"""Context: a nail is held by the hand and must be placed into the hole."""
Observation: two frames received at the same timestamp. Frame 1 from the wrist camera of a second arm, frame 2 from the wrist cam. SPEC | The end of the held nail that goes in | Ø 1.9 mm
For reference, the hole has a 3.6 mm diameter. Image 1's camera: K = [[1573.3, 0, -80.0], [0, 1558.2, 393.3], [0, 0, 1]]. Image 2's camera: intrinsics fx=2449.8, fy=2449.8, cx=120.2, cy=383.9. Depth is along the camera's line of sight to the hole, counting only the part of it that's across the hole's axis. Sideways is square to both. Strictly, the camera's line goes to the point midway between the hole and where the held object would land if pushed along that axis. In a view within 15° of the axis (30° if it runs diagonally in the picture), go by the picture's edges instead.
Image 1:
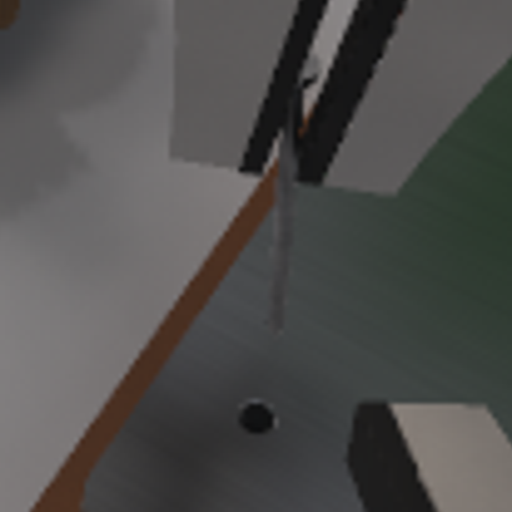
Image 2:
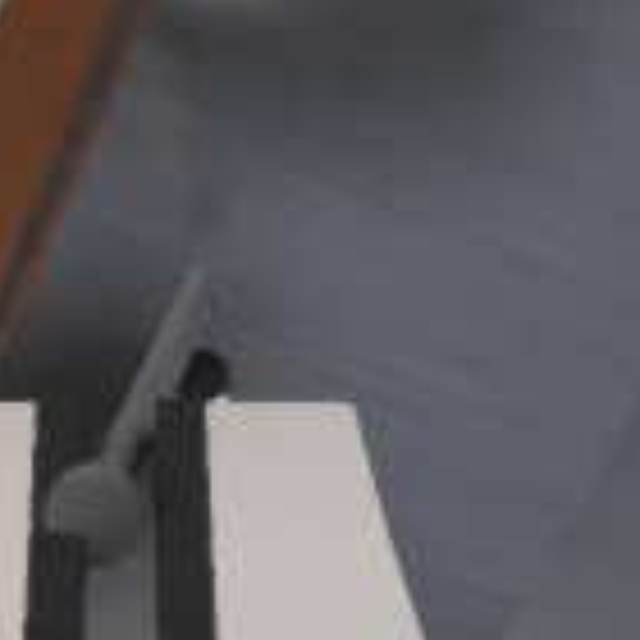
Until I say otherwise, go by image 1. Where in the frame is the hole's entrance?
(257, 417)

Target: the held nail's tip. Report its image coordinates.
(275, 338)

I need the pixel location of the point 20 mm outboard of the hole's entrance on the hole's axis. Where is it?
(299, 320)

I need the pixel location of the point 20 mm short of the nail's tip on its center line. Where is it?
(285, 206)

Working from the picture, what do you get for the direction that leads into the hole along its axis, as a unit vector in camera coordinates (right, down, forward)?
[0.00, 0.46, 0.89]

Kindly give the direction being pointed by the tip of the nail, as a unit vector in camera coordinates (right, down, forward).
[0.13, 0.60, 0.79]

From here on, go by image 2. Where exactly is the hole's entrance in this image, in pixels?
(200, 380)

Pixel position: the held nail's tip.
(213, 265)

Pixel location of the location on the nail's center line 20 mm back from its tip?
(158, 381)

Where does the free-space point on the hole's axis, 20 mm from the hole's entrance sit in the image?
(212, 560)

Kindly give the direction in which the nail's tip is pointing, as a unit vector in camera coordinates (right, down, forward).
[0.16, -0.32, 0.93]

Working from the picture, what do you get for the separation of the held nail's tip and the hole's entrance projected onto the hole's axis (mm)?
2.5 mm

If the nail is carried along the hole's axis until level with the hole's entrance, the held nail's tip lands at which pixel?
(211, 247)

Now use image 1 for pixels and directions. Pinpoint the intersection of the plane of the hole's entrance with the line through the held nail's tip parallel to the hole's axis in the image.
(270, 350)

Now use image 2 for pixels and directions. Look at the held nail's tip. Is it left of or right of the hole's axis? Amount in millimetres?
Right, 1.2 mm

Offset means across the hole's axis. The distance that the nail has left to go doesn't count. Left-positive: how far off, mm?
-1.2 mm

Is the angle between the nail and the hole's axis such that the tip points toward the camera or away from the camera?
Away

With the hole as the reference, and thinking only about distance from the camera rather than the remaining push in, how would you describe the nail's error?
Closer to the camera than the target

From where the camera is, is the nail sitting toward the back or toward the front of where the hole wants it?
front

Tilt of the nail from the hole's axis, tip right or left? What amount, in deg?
Right, 9°

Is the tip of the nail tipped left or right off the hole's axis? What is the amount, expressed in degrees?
Right, 9°

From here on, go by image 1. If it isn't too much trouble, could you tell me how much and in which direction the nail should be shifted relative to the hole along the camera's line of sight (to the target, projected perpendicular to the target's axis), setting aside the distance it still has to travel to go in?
8.2 mm toward the camera

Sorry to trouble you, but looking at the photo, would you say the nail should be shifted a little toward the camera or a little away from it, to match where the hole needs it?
toward
